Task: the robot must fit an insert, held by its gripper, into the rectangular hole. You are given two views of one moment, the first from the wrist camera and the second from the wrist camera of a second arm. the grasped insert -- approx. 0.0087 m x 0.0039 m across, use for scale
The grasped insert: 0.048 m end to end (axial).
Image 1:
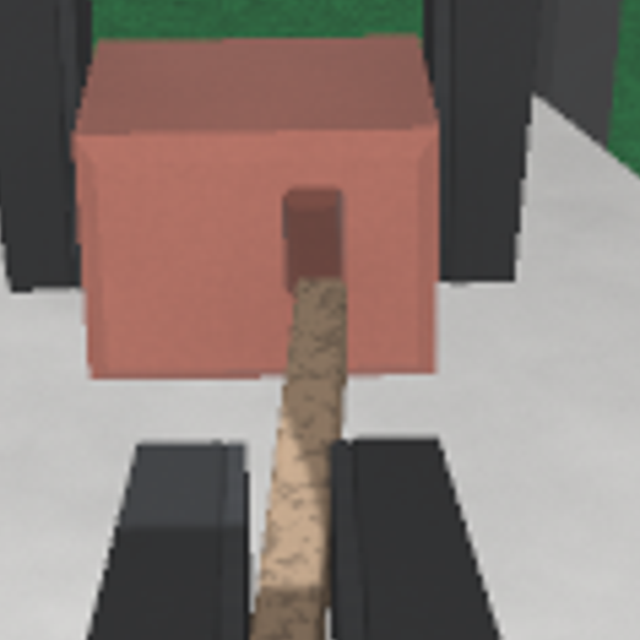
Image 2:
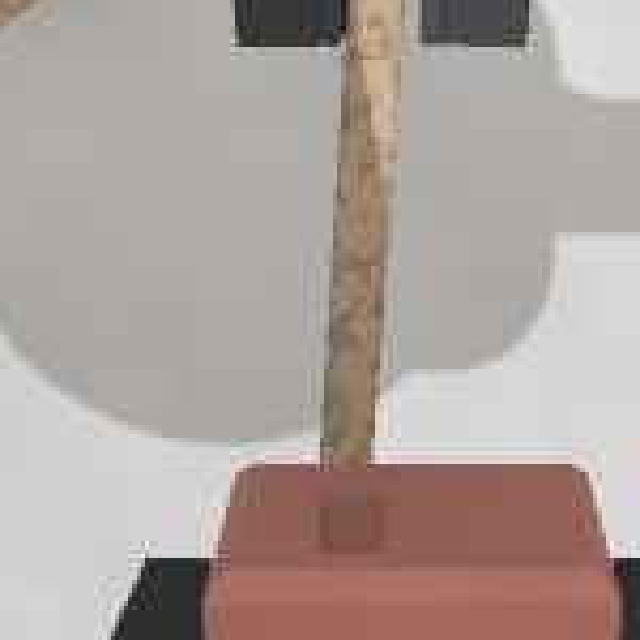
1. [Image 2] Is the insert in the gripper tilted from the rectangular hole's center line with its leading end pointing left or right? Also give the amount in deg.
4 deg left
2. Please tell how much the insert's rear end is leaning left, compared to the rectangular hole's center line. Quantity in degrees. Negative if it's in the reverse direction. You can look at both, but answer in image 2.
-4
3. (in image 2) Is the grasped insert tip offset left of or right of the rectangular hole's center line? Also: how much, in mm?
0.2 mm left
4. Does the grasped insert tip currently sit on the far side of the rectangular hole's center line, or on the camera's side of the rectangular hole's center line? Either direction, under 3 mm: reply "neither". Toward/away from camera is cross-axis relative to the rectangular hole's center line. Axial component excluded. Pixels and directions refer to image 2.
far side
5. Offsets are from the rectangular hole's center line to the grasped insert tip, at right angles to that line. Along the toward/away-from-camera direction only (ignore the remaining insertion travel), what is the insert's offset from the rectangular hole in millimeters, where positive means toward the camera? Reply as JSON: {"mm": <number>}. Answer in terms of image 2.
{"mm": -5.7}
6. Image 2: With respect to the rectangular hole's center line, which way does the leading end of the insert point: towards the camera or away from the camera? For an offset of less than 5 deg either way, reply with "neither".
neither
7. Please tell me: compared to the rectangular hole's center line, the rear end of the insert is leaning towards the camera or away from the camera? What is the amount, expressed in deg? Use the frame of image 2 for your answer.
0 deg
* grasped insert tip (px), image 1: (321, 328)
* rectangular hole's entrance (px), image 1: (314, 242)
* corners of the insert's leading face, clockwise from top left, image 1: (296, 278), (346, 279), (347, 377), (298, 376)
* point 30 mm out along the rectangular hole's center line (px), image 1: (325, 432)
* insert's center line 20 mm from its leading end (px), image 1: (308, 460)
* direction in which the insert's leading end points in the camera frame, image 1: [0.05, -0.34, 0.94]
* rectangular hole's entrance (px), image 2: (351, 525)
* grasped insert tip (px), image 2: (347, 444)
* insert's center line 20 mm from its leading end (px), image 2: (364, 186)
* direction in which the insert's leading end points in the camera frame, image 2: [-0.07, 0.96, 0.25]
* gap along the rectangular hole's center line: 4.0 mm
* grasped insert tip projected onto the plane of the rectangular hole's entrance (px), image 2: (348, 492)
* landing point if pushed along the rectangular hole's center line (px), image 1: (320, 306)
